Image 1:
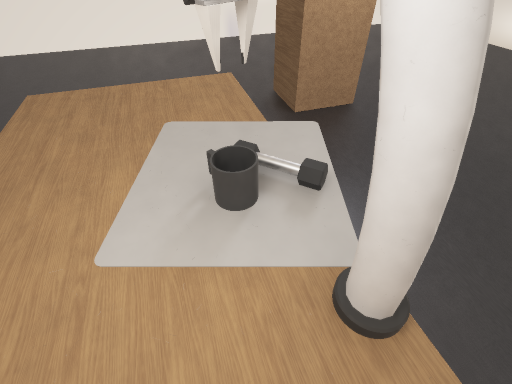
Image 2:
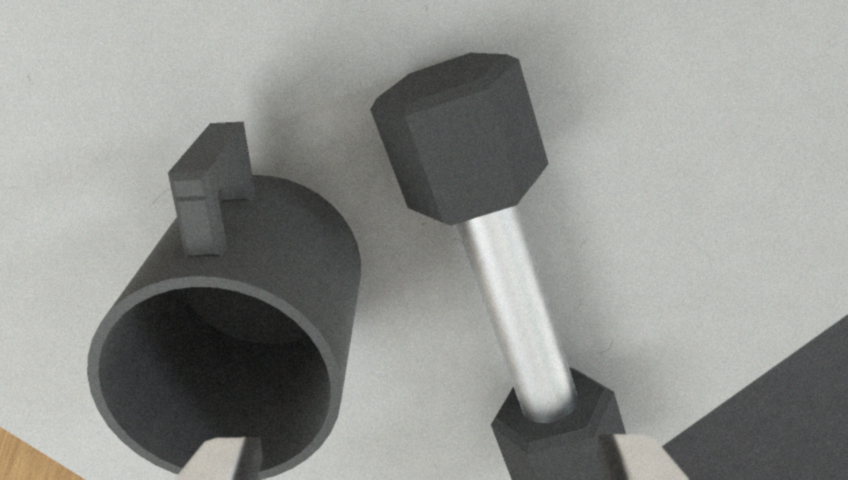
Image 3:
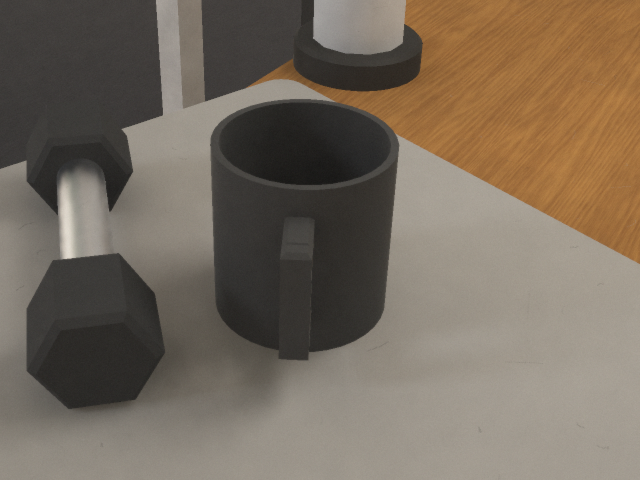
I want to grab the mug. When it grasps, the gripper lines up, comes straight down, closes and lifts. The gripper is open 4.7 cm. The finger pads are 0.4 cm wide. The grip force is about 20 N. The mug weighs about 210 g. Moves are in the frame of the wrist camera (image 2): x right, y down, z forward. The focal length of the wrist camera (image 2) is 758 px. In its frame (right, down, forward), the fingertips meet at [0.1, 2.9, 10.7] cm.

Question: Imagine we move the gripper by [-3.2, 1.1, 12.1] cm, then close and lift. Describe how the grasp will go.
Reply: The fingers miss it, and close on air.

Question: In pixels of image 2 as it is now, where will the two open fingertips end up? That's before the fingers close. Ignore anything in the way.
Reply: [242, 373] and [399, 371]

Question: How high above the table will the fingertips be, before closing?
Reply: 9.2 cm

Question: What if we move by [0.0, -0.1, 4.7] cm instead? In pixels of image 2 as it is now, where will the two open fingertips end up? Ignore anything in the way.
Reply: [311, 376] and [544, 374]

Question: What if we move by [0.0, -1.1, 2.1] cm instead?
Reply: [288, 350] and [568, 347]

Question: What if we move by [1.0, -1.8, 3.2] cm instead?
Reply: [354, 302] and [611, 300]
